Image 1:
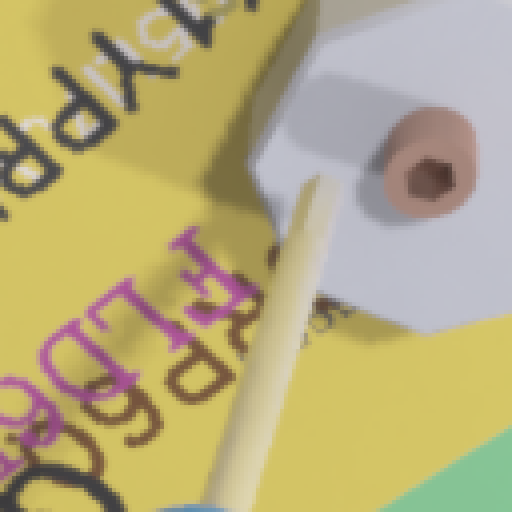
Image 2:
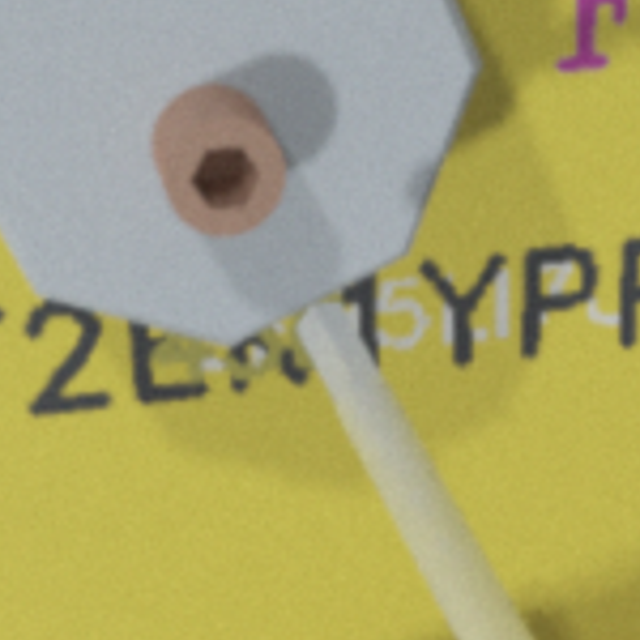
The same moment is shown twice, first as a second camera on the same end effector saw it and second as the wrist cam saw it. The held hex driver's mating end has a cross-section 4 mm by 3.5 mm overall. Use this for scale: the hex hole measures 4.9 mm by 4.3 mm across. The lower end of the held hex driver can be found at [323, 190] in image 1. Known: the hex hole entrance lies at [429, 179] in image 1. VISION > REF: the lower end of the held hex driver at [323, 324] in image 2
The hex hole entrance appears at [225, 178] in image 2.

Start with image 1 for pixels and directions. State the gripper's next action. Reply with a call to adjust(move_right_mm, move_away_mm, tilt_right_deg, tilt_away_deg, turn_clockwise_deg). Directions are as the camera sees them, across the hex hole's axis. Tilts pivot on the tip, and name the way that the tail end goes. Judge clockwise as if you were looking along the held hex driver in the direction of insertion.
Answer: adjust(9.5, 2.8, 7, 0, -6)
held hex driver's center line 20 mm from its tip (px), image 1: [284, 313]
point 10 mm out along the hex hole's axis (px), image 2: [252, 241]
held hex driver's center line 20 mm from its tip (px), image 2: [410, 484]
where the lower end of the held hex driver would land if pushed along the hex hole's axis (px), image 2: [306, 285]
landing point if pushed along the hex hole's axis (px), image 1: [326, 155]
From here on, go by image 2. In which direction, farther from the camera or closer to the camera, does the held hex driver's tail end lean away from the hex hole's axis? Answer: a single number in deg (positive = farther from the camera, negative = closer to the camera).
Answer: 6
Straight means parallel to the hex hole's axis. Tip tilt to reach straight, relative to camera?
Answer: 6° away from the camera.
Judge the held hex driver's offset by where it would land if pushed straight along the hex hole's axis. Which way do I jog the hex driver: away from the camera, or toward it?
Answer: toward
